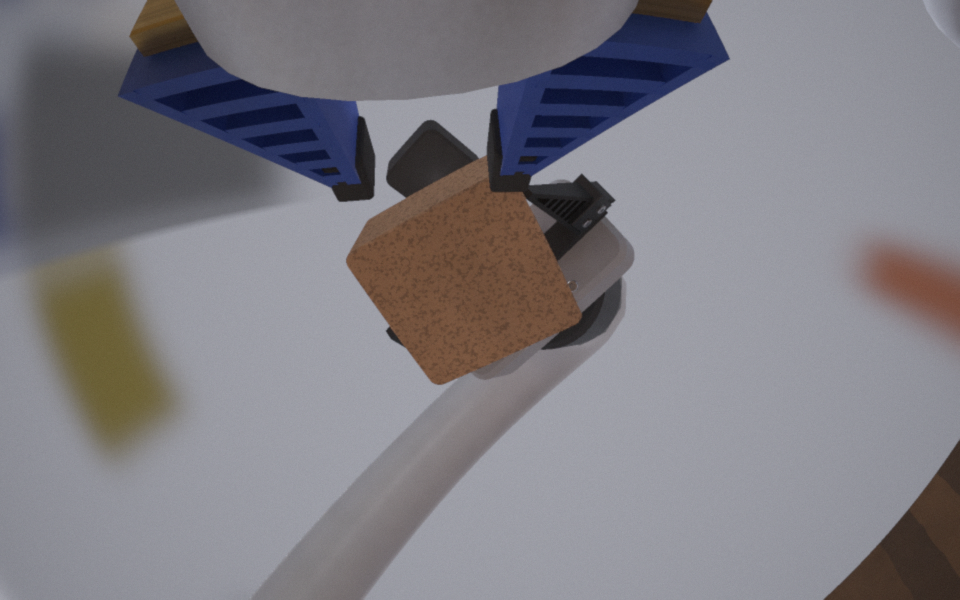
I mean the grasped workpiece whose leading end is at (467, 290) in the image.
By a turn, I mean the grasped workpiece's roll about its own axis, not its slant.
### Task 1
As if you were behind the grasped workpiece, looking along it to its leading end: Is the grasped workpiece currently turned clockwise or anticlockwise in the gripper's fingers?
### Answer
Anticlockwise
